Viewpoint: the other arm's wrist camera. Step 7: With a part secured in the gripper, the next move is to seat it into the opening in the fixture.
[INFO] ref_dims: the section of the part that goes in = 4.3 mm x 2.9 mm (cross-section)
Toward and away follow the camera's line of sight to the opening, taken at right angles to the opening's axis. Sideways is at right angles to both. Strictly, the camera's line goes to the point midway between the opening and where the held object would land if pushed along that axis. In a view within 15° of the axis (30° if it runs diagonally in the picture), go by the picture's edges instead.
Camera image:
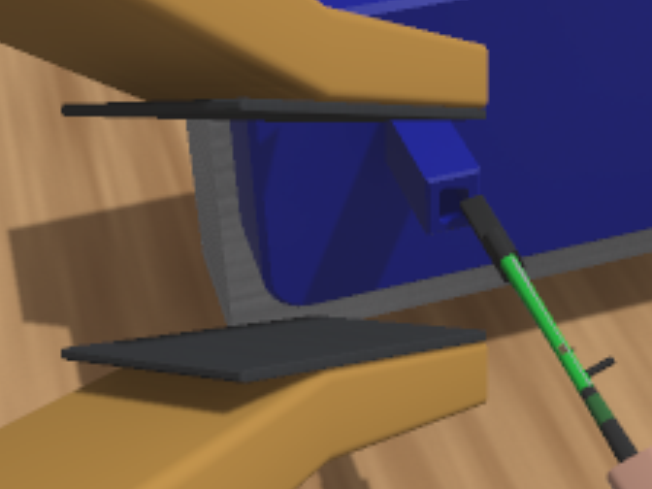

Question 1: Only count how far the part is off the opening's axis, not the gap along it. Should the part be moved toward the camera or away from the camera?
toward the camera
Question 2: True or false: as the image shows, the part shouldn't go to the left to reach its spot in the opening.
False
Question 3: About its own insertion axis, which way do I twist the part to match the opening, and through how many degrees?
Clockwise, through 23 degrees.
